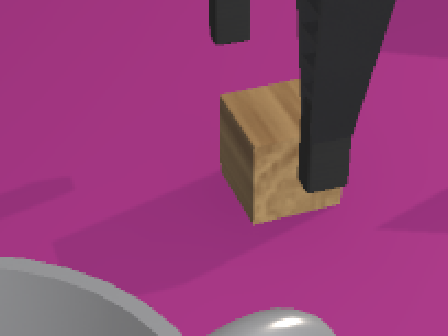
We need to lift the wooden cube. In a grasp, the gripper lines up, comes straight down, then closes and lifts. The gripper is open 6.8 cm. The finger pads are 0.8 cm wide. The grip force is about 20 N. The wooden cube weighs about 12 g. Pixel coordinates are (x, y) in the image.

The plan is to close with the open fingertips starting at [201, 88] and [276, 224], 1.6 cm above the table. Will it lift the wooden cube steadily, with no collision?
Yes.
